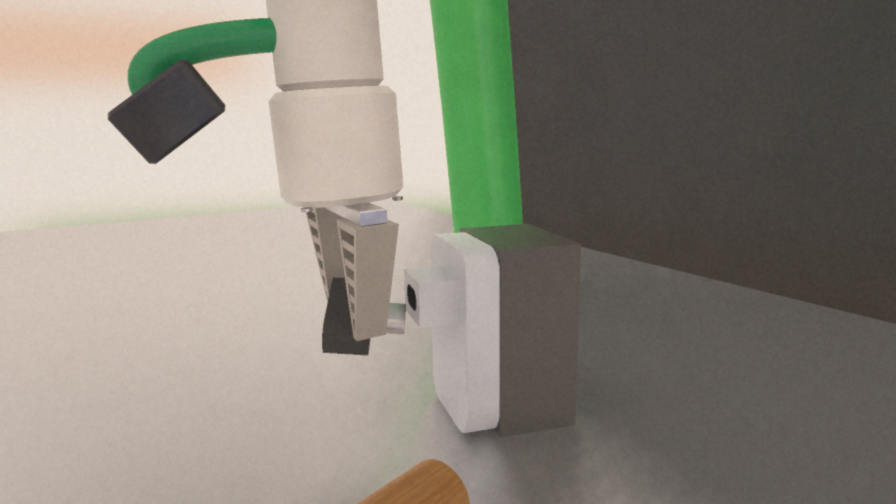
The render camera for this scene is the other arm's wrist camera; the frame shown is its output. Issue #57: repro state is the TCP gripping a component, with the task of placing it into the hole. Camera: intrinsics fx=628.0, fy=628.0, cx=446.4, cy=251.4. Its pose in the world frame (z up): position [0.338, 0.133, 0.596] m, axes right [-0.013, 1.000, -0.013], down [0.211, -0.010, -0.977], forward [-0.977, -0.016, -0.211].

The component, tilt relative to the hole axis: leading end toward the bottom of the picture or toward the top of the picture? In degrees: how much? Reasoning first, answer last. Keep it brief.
Leading end at (405, 319)
30 mm back along its center line: (341, 314)
If it were straight, that would be at (341, 325)
The difference has a component of 10.9 px toward the top of the picture
At about 2.16 px/mm, that's 10.9 / 2.16 = 5.0 mm
Its rear end leans asin(5.0 / 30) = 10° that way, so its leading end points toward the bottom of the picture
So: Down, 10°
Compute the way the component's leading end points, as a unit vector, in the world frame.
[-0.06, 0.99, -0.10]
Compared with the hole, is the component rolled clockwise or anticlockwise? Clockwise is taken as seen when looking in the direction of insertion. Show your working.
Across its leading end, its midline runs from (404, 331) to (406, 307)
Matched to the hole, that would run from (404, 324) to (405, 314)
So it's rolled about 28° clockwise
So: Clockwise
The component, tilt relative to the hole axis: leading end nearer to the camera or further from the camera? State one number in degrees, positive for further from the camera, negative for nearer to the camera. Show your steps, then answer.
If it were straight, the component would be seen about 78° from end-on
It's seen about 90° from end-on
Its rear end leans 90 - 78 = 12° further from the camera, so its leading end points nearer to the camera
So: -12
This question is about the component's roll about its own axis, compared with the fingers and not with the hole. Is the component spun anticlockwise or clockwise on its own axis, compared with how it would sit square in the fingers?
Clockwise
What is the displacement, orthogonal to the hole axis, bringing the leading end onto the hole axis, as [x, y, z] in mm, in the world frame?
[-0.2, -0.1, 10.3]
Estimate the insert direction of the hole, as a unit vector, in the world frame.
[-0.30, 0.95, 0.00]
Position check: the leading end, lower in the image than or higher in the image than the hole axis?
Lower
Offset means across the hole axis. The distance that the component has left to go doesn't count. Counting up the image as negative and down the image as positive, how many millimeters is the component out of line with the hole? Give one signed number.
+9.9 mm
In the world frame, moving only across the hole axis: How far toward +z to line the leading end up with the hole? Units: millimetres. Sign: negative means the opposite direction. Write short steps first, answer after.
Move toward the bottom of the picture ≈ -9.9 mm, along [0.29, 0.09, -0.95]
Move further from the camera ≈ -3.0 mm, along [-0.91, -0.29, -0.30]
z: -9.9 × -0.95 + -3.0 × -0.3 = 10.3 mm
So: +10.3
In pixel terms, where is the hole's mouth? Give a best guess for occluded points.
(411, 297)
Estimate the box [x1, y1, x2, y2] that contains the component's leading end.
[404, 304, 406, 333]
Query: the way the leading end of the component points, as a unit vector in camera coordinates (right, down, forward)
[1.00, 0.07, 0.06]
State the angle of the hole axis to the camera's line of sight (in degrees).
77°
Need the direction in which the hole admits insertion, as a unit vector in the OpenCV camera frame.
[0.96, -0.07, 0.28]
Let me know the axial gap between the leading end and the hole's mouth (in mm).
3.4 mm
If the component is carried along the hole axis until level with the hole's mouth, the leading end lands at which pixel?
(412, 318)
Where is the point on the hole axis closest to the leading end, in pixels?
(404, 297)
